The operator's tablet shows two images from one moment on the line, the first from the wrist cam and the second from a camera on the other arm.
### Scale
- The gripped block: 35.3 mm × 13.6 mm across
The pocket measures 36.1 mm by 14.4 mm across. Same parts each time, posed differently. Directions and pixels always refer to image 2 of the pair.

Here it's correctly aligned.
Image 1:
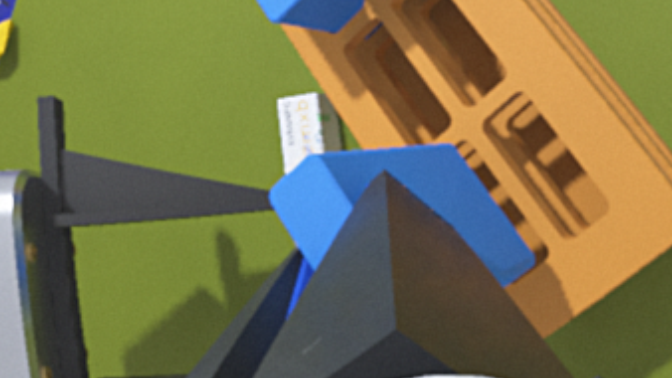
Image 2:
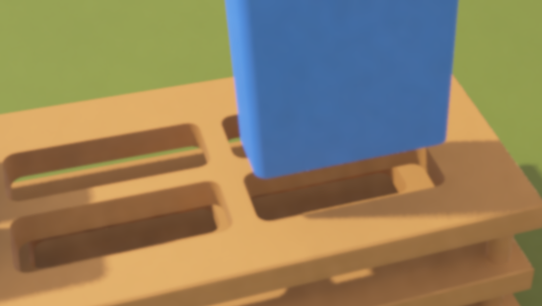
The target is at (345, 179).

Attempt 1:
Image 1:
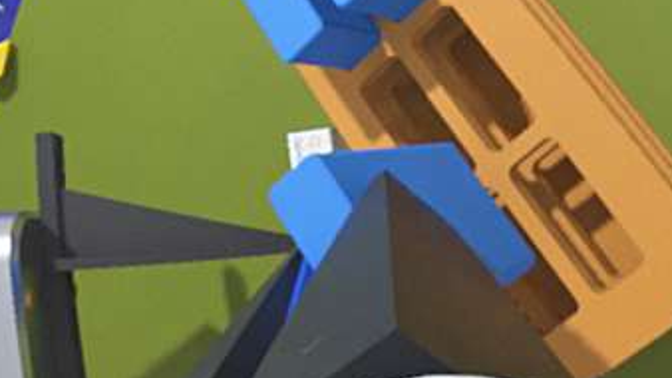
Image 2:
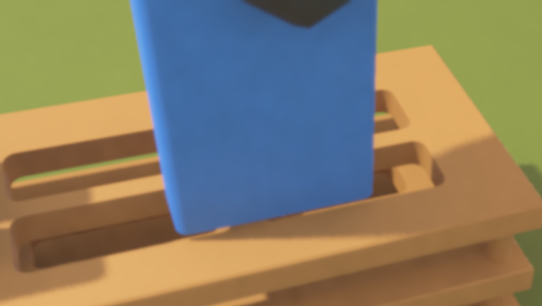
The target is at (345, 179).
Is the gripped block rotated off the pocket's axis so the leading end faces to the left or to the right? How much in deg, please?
0.5° left

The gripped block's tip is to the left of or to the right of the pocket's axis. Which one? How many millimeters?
13.7 mm left

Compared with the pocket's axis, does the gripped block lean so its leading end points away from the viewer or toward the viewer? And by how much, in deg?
0.1° toward

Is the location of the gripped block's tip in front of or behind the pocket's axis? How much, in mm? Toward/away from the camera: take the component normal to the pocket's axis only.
4.5 mm in front
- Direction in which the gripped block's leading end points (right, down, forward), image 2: [-0.07, 0.71, 0.70]

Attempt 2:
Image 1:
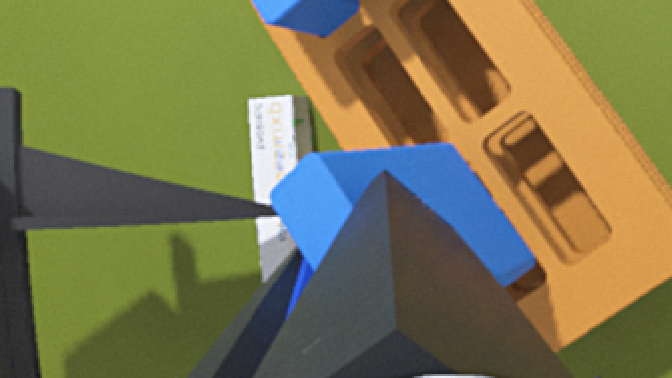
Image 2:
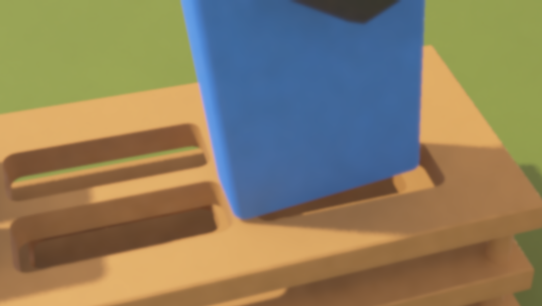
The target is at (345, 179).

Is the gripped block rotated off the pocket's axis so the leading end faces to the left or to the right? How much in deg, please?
1.8° right

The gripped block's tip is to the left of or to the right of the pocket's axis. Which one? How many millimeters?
4.6 mm left

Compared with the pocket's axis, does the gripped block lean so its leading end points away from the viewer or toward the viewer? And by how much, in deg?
6.4° away

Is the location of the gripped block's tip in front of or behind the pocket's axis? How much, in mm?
0.3 mm in front
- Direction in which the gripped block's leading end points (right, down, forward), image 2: [-0.04, 0.62, 0.78]
